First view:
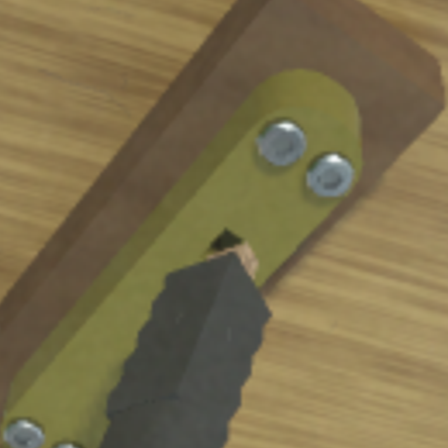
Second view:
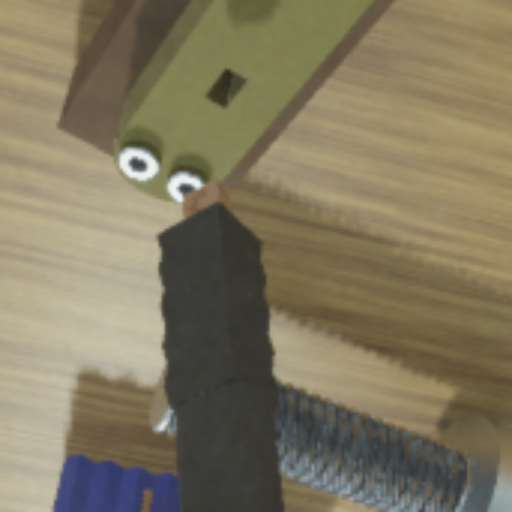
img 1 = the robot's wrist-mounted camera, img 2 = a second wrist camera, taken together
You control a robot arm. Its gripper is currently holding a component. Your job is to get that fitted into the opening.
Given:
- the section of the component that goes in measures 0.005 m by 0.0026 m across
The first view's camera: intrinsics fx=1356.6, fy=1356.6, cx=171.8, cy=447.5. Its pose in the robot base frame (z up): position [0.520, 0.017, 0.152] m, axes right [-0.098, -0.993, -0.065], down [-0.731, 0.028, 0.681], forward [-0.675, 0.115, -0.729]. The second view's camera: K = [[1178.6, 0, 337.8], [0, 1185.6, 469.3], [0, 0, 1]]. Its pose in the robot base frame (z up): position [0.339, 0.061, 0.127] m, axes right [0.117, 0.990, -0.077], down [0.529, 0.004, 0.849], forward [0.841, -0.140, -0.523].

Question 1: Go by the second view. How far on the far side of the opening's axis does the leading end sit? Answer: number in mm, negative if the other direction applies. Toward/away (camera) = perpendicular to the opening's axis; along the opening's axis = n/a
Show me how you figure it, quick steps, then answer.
The second view: leading end at (206, 192), opening at (225, 88)
The first view: leading end at (233, 258), opening at (221, 249)
Let g be the gap along the axis, d the offset away from the second view's camera, and s the offset to the right in the second view
s ≈ 0.0 mm
In the second view it looks 11.7 mm out along the axis: 0.66 g + 0.75 d = 11.7
In the first view it looks 0.9 mm out along the axis: 0.57 g - 0.8 d - 0.17 s = 0.9
Solving: g = 10.5 mm, d = 6.4 mm
=> 6.4

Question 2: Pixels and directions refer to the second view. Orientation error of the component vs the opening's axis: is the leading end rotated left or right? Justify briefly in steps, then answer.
Leading end at (206, 192)
30 mm back along its center line: (223, 409)
If it were straight, that would be at (166, 407)
The difference has a component of 56.7 px right
At about 9.85 px/mm, that's 56.7 / 9.85 = 5.8 mm
Its rear end leans asin(5.8 / 30) = 11° that way, so its leading end points left
=> left

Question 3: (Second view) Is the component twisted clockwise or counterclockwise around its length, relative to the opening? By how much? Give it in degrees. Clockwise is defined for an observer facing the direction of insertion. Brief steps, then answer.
Across its leading end, its midline runs from (189, 202) to (223, 183)
Matched to the opening, that would run from (196, 206) to (216, 178)
So it's rolled about 25° clockwise
=> 25° clockwise
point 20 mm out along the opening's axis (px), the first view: (214, 356)
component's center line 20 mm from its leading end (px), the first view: (188, 369)
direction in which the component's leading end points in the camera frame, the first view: [0.26, -0.65, 0.72]
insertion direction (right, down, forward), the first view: [0.07, -0.68, 0.73]
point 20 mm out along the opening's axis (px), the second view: (202, 217)
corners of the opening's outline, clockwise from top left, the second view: (226, 67), (247, 80), (225, 108), (204, 96)
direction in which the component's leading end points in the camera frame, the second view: [-0.12, -0.85, 0.51]
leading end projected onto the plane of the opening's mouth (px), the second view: (218, 129)
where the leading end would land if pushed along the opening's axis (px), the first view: (236, 205)

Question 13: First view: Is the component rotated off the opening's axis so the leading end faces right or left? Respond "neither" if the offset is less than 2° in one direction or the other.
right

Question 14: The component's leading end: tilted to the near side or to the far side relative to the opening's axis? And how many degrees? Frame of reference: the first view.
1° to the far side

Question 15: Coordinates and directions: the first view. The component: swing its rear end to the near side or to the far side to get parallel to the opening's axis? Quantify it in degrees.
1° to the far side
